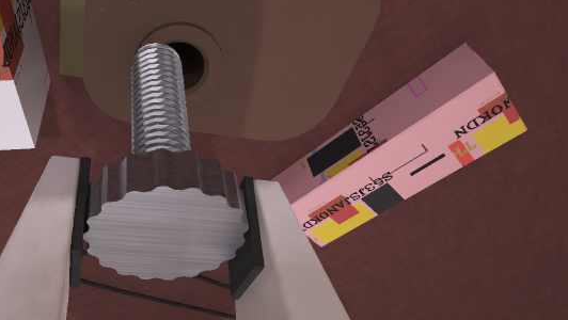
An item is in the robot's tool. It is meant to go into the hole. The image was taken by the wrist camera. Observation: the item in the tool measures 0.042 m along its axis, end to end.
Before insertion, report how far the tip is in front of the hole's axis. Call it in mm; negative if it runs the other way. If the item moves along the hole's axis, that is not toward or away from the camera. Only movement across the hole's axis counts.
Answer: 2.4

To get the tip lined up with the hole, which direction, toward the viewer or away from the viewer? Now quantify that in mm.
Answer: Away, 2.4 mm

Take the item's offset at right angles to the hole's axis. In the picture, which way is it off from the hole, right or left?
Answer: left

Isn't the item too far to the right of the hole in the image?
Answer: No

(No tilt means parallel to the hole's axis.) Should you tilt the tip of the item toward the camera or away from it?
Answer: away

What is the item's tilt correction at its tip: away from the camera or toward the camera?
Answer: The tip needs 6° away from the camera.
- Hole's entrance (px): (178, 70)
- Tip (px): (156, 64)
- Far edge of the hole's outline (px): (179, 93)
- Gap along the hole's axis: 1.4 mm
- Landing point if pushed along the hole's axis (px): (156, 60)
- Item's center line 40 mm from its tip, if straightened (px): (164, 210)
